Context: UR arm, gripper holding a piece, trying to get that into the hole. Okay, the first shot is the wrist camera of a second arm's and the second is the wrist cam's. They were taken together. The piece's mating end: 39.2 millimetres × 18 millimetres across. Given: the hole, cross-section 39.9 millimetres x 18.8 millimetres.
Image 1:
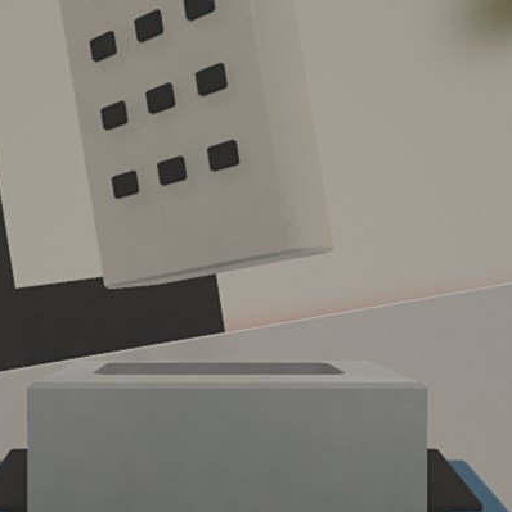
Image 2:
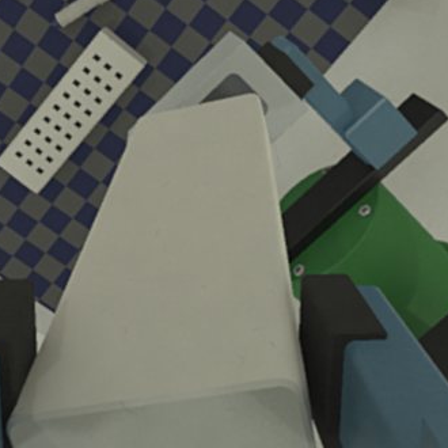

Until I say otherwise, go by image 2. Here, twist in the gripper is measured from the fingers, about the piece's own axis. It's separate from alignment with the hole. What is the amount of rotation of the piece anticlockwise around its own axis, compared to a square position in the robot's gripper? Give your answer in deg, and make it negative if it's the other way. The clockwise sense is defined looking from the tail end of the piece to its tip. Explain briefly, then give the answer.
Across its tip, its midline runs from (144, 143) to (262, 119)
Square in the fingers, that would run from (142, 129) to (263, 133)
So it's rolled about 14° anticlockwise
Answer: 14

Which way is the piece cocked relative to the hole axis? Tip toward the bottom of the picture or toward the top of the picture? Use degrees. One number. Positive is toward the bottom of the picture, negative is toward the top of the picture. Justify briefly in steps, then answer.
Tip at (202, 131)
50 mm back along its center line: (194, 197)
If it were straight, that would be at (219, 178)
The difference has a component of 20.4 px toward the bottom of the picture
At about 3.96 px/mm, that's 20.4 / 3.96 = 5.2 mm
Its tail end leans asin(5.2 / 50) = 6° that way, so its tip points toward the top of the picture
Answer: -6

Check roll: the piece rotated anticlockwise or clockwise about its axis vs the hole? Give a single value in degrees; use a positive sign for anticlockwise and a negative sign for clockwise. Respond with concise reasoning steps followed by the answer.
Across its tip, its midline runs from (144, 143) to (262, 119)
Matched to the hole, that would run from (160, 169) to (247, 91)
So it's rolled about 31° clockwise
Answer: -31

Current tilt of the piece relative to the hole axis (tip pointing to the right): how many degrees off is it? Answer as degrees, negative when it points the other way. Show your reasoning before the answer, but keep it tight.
Tip at (202, 131)
50 mm back along its center line: (194, 197)
If it were straight, that would be at (219, 178)
The difference has a component of 24.5 px to the left
At about 4.13 px/mm, that's 24.5 / 4.13 = 5.9 mm
Its tail end leans asin(5.9 / 50) = 7° that way, so its tip points to the right
Answer: 7

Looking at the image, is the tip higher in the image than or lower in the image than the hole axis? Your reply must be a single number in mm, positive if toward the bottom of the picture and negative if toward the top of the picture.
-3.6

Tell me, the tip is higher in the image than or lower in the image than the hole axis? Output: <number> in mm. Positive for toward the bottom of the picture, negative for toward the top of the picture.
-3.6

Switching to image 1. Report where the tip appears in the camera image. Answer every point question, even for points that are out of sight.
(216, 270)

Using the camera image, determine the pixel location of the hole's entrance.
(218, 367)

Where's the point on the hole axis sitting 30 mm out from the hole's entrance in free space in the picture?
(218, 190)

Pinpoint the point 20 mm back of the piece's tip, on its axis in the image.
(198, 159)

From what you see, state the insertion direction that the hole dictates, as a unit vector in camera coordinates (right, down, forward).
[0.00, 1.00, 0.02]

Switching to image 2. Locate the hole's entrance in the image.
(210, 130)

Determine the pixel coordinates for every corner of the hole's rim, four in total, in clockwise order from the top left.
(148, 151), (233, 69), (271, 108), (187, 189)

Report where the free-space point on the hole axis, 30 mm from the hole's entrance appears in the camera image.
(219, 153)

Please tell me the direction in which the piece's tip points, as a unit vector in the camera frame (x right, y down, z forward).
[0.09, -0.31, 0.95]

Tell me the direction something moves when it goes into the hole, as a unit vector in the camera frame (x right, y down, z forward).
[-0.03, -0.21, 0.98]

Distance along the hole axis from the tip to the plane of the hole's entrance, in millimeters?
16.6 mm

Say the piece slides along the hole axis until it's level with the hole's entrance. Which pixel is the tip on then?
(198, 120)

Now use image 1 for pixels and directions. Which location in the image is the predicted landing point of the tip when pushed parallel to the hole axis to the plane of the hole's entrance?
(216, 364)
